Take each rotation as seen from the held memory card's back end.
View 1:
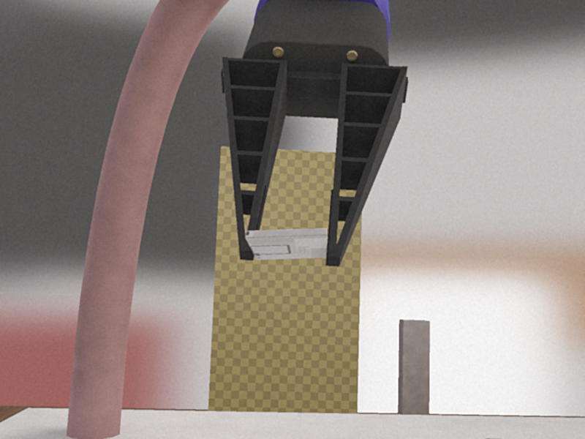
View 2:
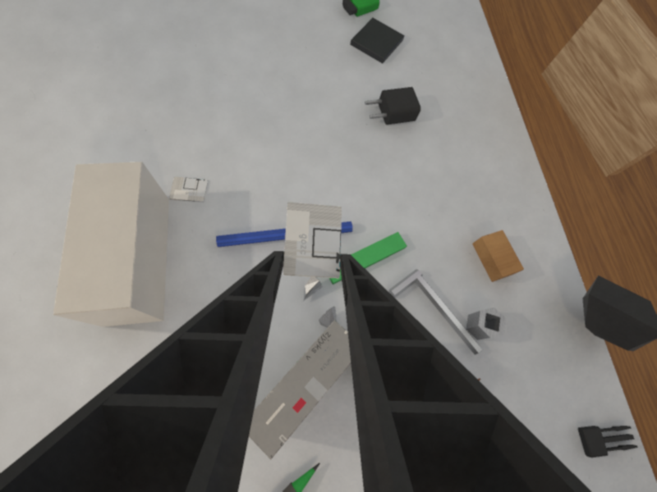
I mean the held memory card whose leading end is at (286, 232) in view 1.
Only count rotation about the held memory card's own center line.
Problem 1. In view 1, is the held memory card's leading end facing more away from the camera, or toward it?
Toward

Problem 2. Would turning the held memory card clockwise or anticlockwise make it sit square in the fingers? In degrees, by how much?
Anticlockwise, 6.1°

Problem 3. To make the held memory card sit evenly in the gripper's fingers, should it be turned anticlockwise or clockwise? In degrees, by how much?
Anticlockwise, 6.1°
